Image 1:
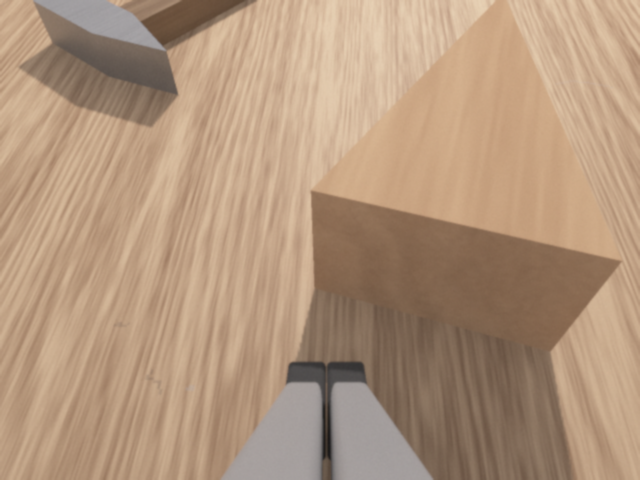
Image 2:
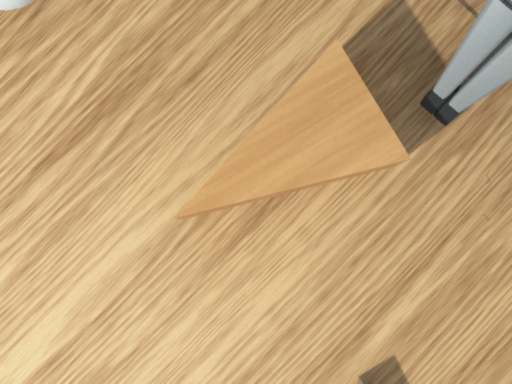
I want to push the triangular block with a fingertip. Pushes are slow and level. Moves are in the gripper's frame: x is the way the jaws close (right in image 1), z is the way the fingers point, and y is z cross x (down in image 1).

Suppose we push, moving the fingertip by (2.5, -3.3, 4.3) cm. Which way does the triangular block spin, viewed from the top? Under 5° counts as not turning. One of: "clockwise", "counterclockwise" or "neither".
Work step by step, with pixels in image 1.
The push goes from (326, 388) to (405, 218).
In image 1, it goes mostly up.
The center of mass is at (460, 178). Projected to the push's height, it's at (453, 204).
The push's line passes left of the center of mass.
Pushing up, left of the center of mass, turns it clockwise.
Answer: clockwise

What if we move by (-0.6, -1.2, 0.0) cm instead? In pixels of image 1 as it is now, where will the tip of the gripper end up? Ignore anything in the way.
(300, 344)
